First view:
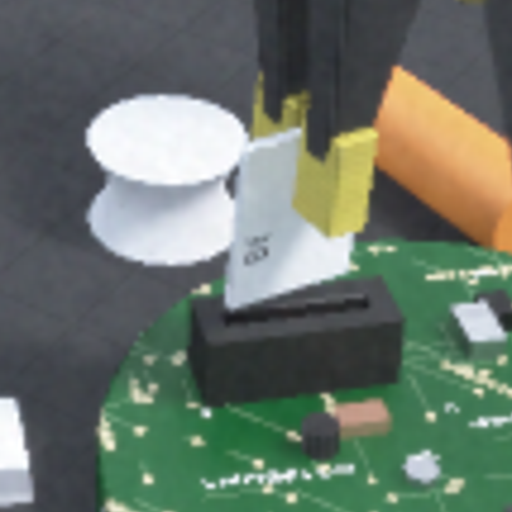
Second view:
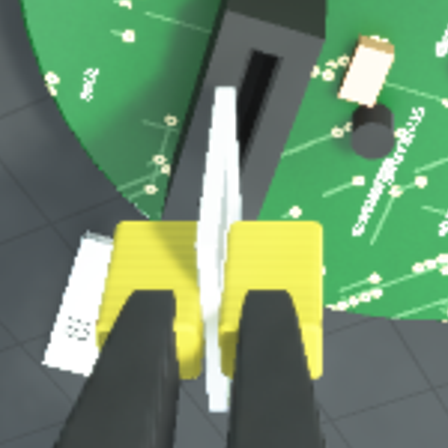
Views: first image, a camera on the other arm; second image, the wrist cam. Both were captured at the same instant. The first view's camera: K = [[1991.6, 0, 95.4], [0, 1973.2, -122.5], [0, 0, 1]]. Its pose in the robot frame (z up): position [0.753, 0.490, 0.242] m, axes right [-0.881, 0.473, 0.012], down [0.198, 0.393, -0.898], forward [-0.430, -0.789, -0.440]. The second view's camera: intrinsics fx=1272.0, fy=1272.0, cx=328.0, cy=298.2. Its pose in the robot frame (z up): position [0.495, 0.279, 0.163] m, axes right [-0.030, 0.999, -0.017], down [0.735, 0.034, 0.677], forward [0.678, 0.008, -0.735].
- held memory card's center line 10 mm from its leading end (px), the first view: (292, 239)
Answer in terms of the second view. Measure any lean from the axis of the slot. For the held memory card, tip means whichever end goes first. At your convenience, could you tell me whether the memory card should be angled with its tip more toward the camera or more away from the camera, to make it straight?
Toward
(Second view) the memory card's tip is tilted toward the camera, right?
no
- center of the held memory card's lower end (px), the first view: (286, 287)
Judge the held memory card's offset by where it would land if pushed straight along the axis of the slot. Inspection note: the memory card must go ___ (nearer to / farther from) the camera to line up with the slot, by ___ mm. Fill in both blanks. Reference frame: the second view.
Nearer to, 2.0 mm
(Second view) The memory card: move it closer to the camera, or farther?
Closer
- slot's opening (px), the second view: (238, 135)
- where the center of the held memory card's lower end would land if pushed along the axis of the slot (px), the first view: (285, 310)
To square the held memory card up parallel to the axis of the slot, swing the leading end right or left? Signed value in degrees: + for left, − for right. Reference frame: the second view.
-1
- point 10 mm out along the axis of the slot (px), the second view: (232, 182)
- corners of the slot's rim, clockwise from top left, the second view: (252, 52), (277, 60), (224, 209), (202, 203)
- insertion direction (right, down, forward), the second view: [0.02, -0.68, 0.74]
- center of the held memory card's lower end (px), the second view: (230, 168)
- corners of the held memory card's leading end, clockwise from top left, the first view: (224, 303), (340, 266), (347, 272), (230, 310)
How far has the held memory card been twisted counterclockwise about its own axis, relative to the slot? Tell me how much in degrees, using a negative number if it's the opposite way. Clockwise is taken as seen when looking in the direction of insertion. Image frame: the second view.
18
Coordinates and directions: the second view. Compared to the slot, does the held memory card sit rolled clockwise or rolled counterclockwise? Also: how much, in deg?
counterclockwise, 18°
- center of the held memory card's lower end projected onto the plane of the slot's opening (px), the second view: (232, 147)
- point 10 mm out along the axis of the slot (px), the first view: (300, 261)
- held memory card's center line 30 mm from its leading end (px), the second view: (214, 322)
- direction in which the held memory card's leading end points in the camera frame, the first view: [-0.06, 0.90, 0.43]
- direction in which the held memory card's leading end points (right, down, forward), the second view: [0.00, -0.64, 0.77]
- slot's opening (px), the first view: (296, 309)
